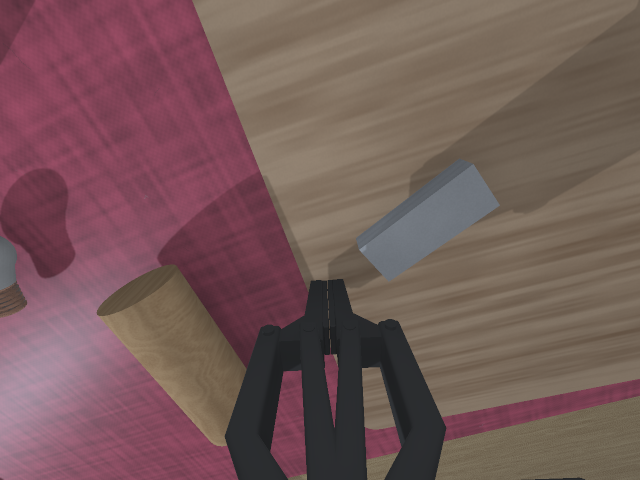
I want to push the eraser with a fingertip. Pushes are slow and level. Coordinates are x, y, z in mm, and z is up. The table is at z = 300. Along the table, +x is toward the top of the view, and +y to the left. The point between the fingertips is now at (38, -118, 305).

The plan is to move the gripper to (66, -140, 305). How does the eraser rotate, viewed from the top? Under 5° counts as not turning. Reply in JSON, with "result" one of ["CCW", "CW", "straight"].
{"result": "CW"}
